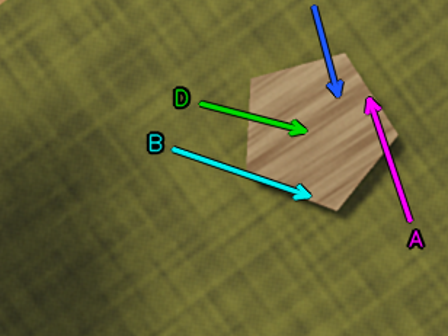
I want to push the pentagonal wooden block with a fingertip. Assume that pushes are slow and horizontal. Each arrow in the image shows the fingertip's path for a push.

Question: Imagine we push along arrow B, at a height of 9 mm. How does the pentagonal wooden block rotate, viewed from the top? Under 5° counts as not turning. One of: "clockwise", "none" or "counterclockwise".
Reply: counterclockwise
